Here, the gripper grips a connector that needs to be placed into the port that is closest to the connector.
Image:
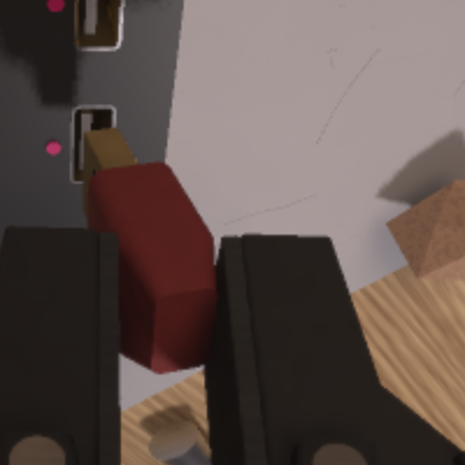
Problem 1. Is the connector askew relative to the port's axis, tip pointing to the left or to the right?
Left
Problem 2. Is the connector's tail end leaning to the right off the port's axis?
Yes
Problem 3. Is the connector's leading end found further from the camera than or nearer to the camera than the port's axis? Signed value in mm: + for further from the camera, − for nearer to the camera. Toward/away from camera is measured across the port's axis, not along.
-5.2
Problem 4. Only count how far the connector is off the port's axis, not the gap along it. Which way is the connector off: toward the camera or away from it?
Toward the camera, 5.2 mm.
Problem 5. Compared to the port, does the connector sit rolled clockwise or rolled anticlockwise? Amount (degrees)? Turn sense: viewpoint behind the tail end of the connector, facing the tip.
0°
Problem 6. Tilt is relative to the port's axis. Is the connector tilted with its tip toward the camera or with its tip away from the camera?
It's tilted 5° with its tip away from the camera.
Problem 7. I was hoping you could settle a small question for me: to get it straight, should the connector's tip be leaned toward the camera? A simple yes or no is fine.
Yes
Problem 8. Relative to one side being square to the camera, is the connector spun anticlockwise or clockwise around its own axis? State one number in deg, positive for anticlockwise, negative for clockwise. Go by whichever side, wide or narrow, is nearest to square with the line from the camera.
-24
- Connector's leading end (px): (99, 169)
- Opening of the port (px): (92, 145)
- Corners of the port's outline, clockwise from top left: (75, 108), (113, 107), (108, 180), (72, 181)
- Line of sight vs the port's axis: 38°
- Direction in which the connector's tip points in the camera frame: [-0.28, -0.62, 0.73]
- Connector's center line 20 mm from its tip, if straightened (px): (116, 282)
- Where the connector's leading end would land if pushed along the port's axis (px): (91, 115)
